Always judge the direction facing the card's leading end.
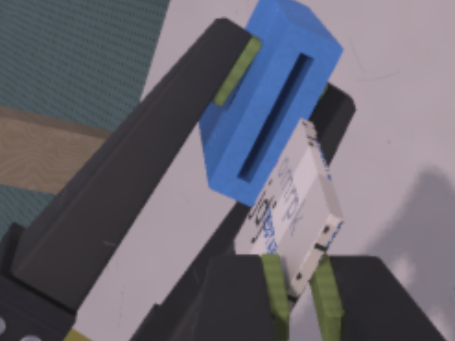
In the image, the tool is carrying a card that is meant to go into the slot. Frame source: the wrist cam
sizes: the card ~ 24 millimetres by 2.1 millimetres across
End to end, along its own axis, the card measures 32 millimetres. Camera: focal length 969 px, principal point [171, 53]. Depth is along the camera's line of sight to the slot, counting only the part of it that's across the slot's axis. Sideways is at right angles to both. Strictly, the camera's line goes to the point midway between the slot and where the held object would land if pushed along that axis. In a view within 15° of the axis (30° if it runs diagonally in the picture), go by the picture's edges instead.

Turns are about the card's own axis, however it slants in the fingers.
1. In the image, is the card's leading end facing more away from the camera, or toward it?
Away

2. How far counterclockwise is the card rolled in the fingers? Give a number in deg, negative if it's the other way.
24.6

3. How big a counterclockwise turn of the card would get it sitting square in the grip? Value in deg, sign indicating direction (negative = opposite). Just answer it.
-24.6
